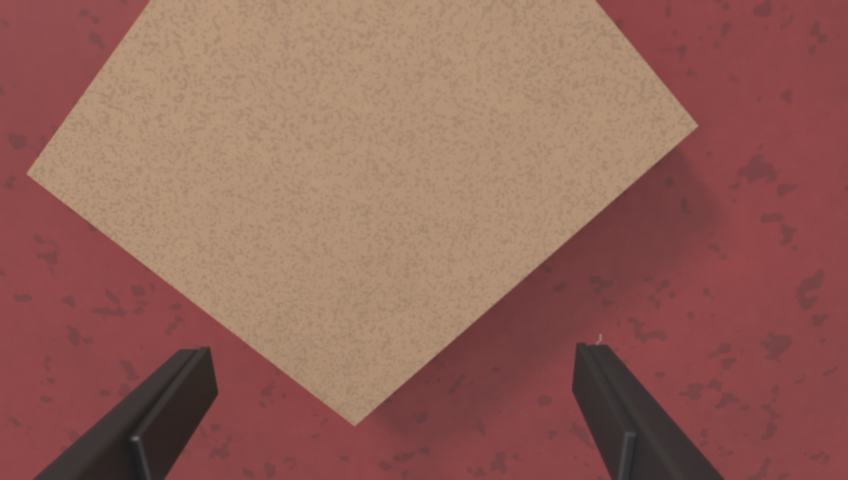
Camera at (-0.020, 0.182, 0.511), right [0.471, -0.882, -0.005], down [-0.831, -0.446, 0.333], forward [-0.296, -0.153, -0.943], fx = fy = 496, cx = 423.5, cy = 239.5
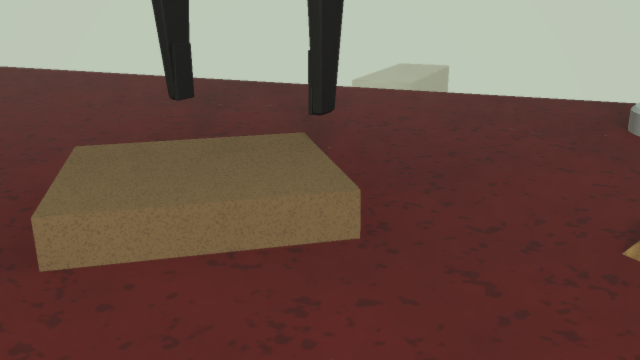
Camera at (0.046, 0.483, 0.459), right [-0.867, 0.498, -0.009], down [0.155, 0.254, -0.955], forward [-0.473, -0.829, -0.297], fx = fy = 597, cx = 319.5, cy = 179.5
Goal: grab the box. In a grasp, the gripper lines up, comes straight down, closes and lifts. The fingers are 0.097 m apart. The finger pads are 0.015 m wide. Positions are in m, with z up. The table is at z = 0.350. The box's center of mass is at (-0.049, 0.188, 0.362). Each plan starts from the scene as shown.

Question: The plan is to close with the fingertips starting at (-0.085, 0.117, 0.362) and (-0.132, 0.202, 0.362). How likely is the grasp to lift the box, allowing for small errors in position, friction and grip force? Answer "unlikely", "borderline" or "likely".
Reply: unlikely

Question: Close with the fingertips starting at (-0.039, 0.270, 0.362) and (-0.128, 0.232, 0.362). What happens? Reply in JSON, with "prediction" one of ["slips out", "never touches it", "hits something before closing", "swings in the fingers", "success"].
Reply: {"prediction": "slips out"}
